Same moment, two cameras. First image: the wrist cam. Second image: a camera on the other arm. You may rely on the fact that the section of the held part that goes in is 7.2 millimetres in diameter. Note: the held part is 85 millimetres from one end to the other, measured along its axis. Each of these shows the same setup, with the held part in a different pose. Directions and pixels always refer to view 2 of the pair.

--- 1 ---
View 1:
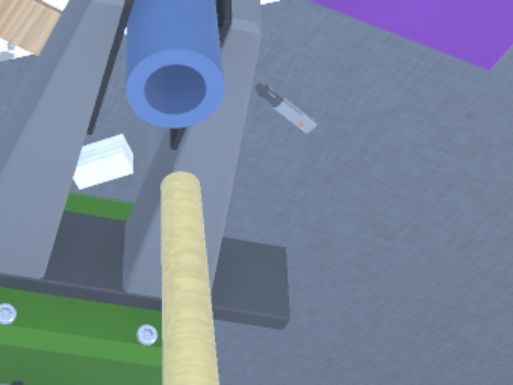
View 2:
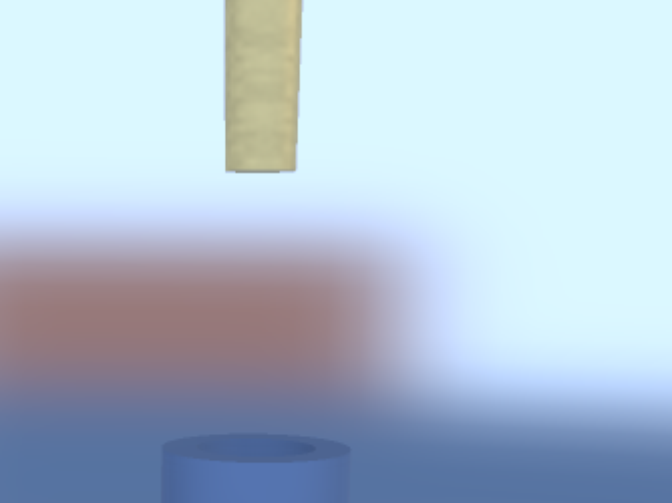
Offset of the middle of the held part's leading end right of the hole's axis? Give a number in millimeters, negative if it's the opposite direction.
0.0

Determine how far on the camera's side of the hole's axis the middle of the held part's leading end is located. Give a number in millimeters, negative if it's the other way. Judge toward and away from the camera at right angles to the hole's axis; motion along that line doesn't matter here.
0.0
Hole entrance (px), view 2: [255, 447]
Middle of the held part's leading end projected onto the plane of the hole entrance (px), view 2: [255, 447]

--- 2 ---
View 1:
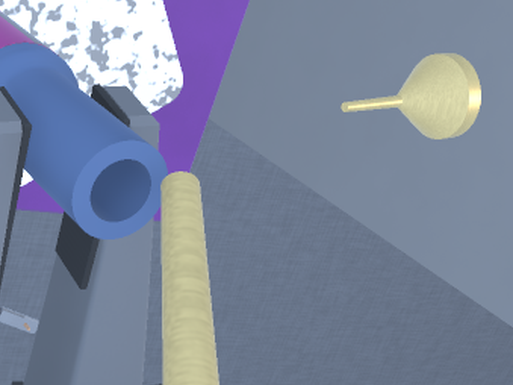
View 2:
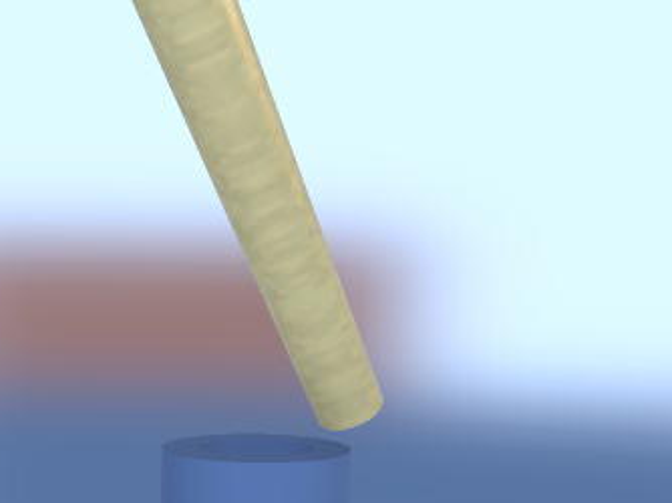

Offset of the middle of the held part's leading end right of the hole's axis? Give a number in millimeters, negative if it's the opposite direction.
7.9

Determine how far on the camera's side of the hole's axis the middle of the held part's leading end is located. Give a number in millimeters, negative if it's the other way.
-2.5
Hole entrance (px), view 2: [255, 447]
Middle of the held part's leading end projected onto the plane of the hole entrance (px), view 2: [349, 444]
